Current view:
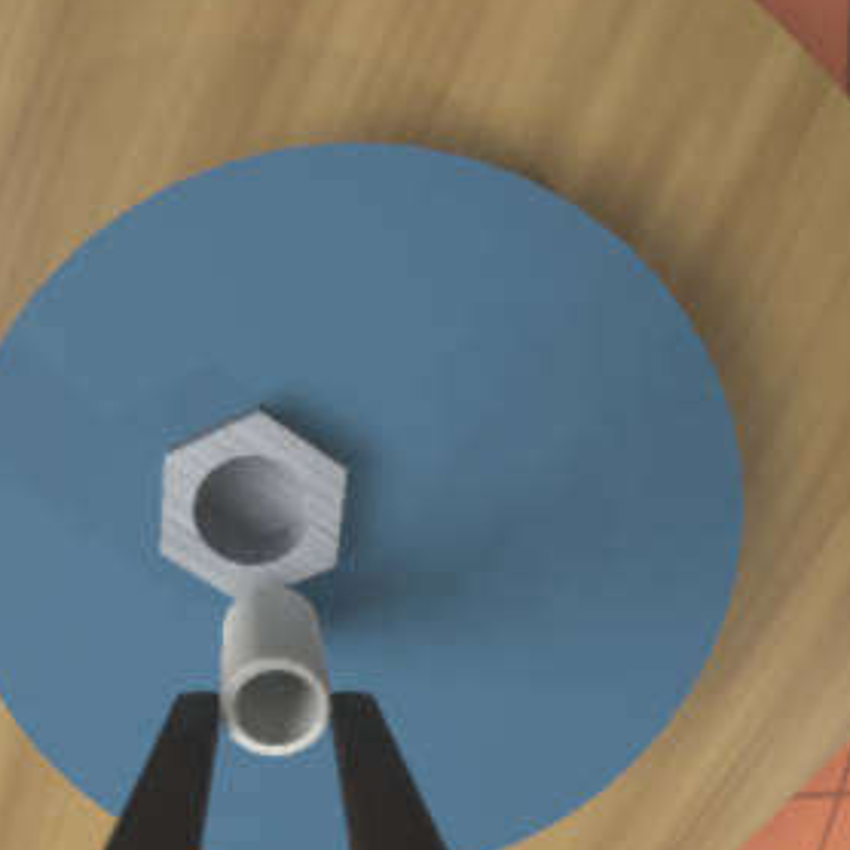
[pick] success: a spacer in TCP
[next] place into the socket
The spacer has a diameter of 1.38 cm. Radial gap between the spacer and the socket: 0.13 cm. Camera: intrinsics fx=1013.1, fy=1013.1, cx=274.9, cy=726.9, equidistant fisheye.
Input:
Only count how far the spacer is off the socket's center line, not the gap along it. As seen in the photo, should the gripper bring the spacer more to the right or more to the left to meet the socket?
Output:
It should bring it more to the left.
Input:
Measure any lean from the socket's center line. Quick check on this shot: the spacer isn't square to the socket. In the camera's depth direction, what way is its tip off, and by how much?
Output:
Away from the camera, 3°
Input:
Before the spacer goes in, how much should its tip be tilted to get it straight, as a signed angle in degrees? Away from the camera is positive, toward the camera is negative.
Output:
-3°
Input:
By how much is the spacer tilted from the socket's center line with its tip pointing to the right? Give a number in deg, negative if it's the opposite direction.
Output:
-1
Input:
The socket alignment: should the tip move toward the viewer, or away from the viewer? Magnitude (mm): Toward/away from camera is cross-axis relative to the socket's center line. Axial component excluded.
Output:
toward, 17.5 mm
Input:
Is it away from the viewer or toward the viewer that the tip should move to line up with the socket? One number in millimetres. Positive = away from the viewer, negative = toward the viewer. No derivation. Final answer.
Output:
-17.5
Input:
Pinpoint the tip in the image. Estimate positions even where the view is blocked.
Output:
(271,630)
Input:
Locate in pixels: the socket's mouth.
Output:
(251,511)
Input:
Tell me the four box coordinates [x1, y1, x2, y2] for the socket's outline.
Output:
[192, 455, 310, 565]
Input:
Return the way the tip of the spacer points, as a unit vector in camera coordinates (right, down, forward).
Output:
[-0.03, -0.49, 0.87]
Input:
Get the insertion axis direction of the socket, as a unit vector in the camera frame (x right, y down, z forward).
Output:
[-0.01, -0.53, 0.85]
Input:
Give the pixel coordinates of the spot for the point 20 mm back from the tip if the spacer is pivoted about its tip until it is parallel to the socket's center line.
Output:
(271,700)
